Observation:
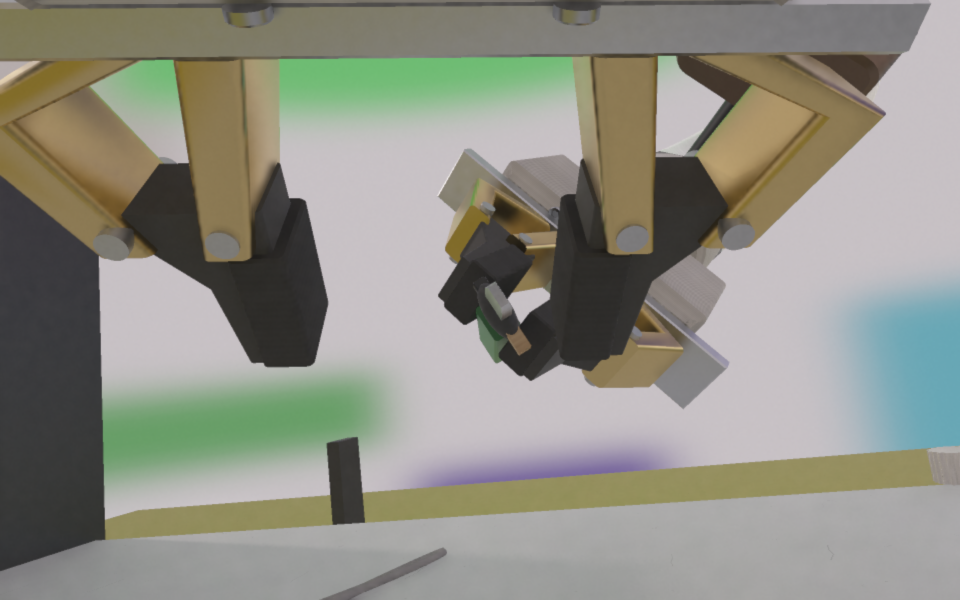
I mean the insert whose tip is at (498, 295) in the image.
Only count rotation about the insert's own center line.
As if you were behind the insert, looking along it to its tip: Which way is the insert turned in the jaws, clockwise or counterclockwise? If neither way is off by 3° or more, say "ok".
counterclockwise
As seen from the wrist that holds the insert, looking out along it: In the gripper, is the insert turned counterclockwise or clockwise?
counterclockwise
